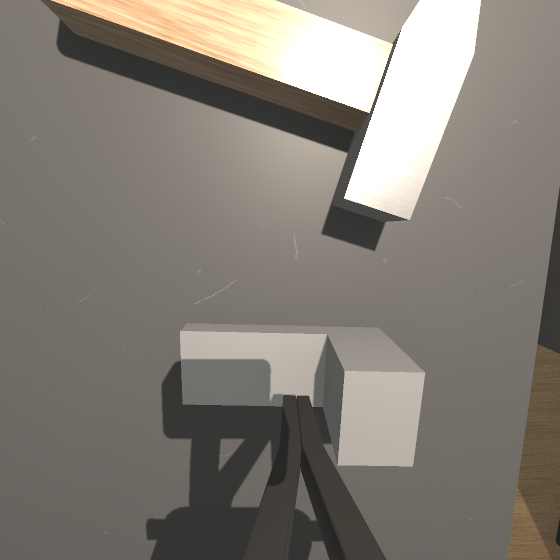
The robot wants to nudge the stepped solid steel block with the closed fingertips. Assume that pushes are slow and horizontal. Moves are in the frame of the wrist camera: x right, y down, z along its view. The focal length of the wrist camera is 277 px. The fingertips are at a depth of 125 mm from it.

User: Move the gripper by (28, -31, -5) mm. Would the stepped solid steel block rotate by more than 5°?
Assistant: Yes.
